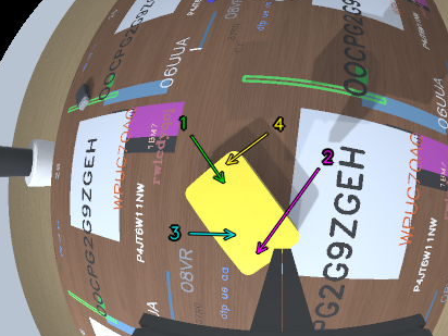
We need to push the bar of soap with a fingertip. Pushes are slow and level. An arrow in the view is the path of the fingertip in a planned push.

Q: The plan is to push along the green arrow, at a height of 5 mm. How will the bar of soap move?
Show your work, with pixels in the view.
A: The push goes from [191, 136] to [223, 182].
In the view, it goes mostly down.
The center of mass is at [242, 213].
The push's line passes through the center of mass.
Pushing down, through the center of mass, slides it with almost no turn.
Answer: It slides along with almost no turn.
